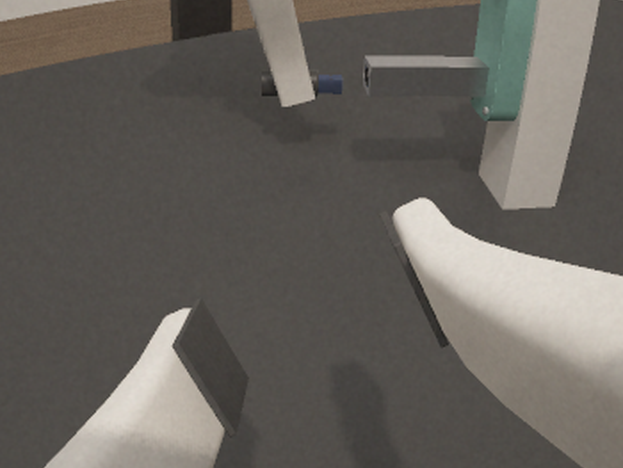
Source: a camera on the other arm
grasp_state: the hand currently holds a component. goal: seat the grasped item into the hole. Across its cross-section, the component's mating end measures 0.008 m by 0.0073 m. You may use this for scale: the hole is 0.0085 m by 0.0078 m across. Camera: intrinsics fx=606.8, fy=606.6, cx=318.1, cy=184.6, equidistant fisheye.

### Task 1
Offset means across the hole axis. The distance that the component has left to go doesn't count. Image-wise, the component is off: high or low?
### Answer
Low

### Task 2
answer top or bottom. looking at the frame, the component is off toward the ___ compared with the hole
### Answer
bottom

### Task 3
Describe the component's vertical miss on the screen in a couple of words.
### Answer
Too far down

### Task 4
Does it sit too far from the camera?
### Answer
Yes.
